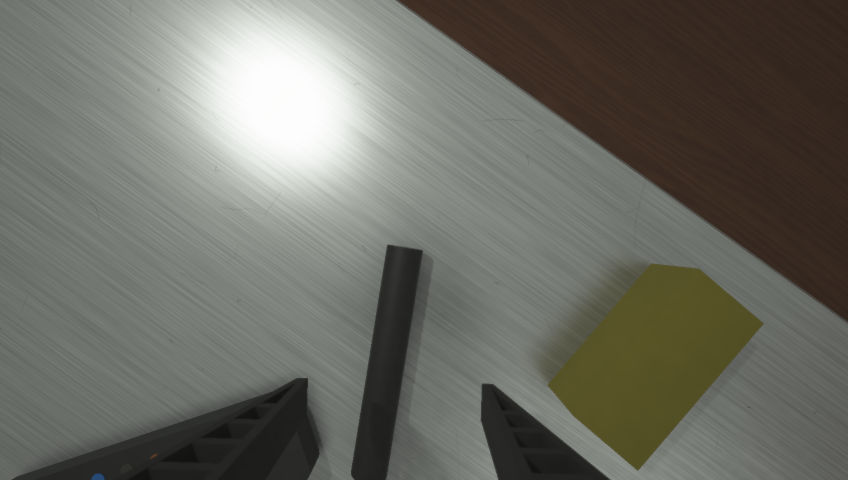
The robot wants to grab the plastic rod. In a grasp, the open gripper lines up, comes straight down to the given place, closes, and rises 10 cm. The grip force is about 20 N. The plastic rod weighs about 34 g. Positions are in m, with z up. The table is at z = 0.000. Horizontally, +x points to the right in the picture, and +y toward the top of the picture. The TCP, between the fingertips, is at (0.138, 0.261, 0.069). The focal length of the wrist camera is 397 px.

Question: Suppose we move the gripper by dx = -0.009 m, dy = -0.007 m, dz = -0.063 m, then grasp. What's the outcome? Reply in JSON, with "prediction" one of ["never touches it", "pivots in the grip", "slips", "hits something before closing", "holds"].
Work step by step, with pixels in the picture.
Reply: Open fingertips: (325, 364) and (449, 368)
Their height above the table: 0.006 m
Way in: clear.
The fingers overlap it by 0.014 m from their tips.
Width at the pads: 0.020 m
Once gripped, the pads press on it about 5° from head-on.
Weight: about 34 g
Center of mass: (387, 360), 0.004 m horizontally from the middle of where it's gripped
The pads can hold that.
Answer: {"prediction": "holds"}

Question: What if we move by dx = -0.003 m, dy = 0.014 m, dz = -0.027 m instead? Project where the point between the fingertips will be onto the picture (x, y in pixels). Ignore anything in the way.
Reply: (392, 344)

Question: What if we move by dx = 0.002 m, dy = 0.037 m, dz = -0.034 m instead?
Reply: (403, 293)
